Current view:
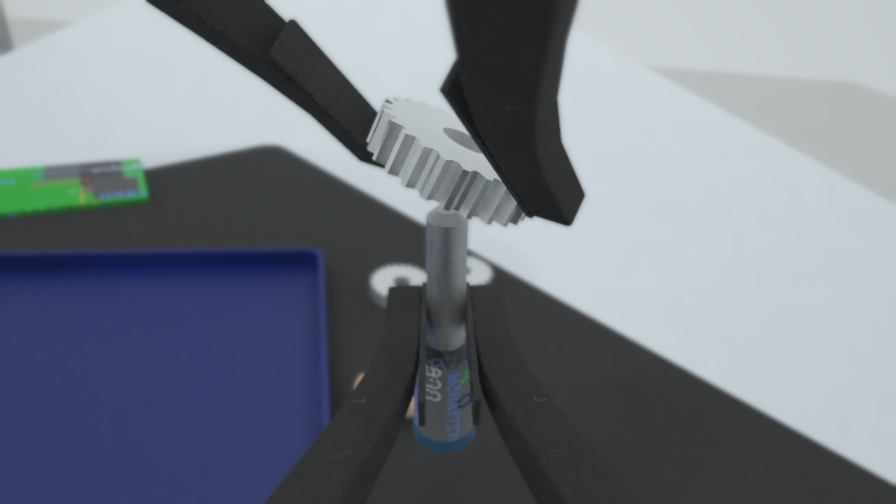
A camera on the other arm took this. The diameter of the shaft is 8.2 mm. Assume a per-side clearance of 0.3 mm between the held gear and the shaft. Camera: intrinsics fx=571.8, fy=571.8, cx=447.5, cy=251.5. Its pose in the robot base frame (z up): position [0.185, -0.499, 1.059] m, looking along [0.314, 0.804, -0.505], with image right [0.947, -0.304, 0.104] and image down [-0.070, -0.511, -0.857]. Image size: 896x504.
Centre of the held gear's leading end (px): [448, 176]
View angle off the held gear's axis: 72 degrees
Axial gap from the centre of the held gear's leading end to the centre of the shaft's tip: 9 mm
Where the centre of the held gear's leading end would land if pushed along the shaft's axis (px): [447, 220]
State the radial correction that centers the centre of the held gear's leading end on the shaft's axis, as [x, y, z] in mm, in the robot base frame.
[1.5, 4.8, 0.0]
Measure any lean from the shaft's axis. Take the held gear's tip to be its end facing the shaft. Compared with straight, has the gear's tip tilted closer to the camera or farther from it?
Closer to the camera.
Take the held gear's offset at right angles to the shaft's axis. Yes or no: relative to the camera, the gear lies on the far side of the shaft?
No
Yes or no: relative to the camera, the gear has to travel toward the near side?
No
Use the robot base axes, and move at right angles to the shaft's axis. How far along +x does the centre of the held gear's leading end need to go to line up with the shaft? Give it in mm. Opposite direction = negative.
2
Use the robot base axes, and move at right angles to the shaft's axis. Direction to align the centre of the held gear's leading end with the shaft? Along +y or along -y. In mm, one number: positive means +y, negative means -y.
5
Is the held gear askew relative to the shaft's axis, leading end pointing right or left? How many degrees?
Left, 25 degrees
